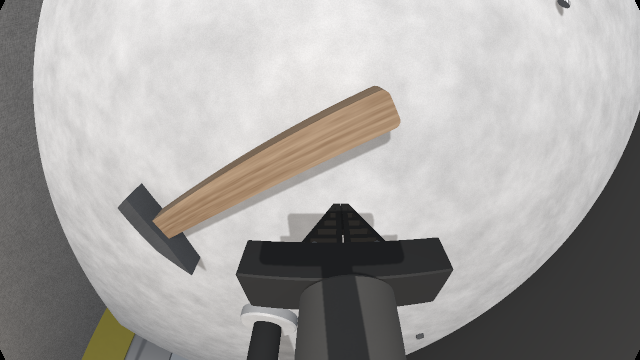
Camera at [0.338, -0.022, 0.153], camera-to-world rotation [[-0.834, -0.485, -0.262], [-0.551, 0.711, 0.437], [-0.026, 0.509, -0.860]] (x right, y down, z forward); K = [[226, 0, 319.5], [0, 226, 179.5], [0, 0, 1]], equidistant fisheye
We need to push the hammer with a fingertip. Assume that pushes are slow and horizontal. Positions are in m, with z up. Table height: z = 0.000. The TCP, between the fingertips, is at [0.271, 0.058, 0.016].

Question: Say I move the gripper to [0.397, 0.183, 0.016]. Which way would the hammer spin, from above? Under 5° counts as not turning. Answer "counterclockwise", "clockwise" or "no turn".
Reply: counterclockwise

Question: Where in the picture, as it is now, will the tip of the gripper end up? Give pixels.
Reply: [166, 226]

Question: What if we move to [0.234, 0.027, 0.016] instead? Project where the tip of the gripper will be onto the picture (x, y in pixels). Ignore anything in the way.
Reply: [402, 200]
